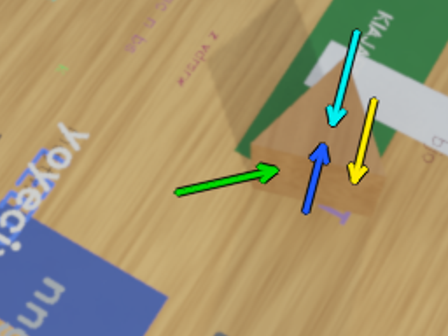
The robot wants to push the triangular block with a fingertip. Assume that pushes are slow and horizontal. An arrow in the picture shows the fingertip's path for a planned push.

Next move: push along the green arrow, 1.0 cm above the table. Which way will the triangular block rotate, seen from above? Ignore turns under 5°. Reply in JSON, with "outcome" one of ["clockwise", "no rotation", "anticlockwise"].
{"outcome": "no rotation"}
